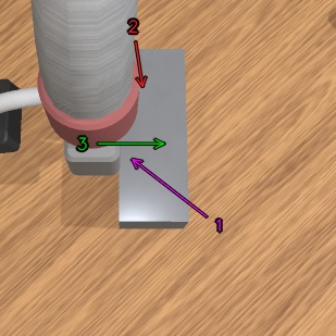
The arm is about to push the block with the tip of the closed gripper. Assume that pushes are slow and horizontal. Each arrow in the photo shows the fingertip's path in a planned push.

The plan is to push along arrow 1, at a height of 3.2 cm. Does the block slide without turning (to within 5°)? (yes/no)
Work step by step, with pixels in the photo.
The push goes from [206, 216] to [132, 159].
In the photo, it goes mostly left.
The center of mass is at [151, 139].
The push's line passes below the center of mass.
Pushing left, below the center of mass, turns it clockwise.
Answer: no
